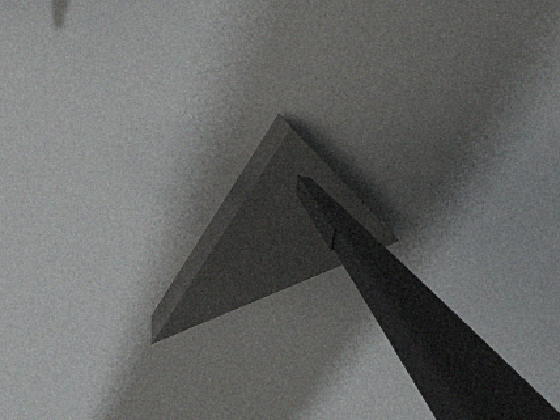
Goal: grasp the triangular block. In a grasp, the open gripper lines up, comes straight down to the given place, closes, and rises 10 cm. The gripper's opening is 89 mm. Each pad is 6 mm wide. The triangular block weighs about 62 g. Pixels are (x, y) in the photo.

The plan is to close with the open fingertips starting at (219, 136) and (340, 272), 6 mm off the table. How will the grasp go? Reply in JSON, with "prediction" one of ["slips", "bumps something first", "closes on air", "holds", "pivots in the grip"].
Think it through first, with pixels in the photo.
Way in: clear.
The fingers overlap it by 12 mm from their tips.
Width at the pads: 56 mm
Once gripped, the pads press on it about 20° from head-on.
Weight: about 62 g
Center of mass: (271, 232), 10 mm horizontally from the middle of where it's gripped
The pads can hold that.
Answer: {"prediction": "holds"}
